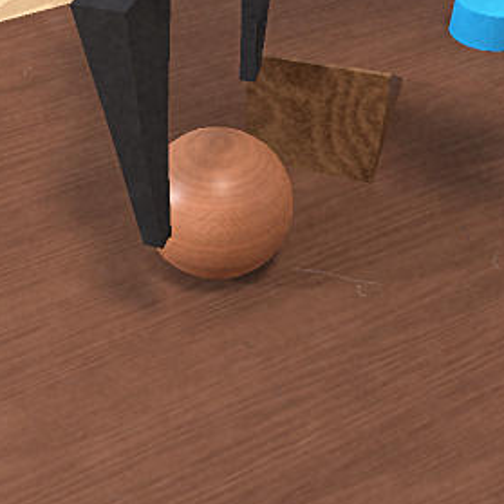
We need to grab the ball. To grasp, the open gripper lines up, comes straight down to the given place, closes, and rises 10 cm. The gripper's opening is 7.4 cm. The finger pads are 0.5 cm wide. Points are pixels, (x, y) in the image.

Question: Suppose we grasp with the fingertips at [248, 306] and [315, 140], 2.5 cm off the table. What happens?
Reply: A finger catches its edge, and pushes it aside.
